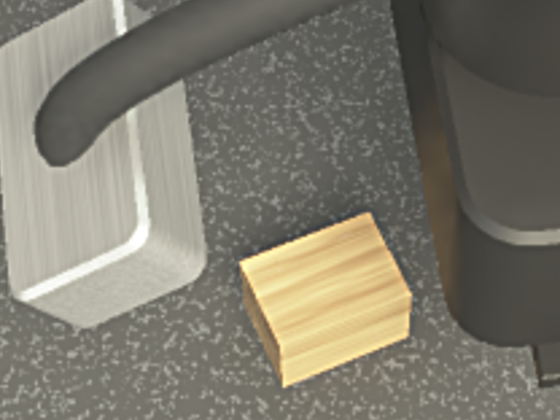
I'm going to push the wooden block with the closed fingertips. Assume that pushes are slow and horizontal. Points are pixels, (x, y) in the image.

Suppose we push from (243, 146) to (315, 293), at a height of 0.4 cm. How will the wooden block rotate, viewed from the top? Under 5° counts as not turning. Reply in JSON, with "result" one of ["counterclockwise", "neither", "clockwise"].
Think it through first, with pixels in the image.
In the image, it goes mostly down.
The center of mass is at (325, 300). Projected to the push's height, it's at (325, 314).
The push's line passes through the center of mass.
Pushing down, through the center of mass, slides it with almost no turn.
Answer: {"result": "neither"}
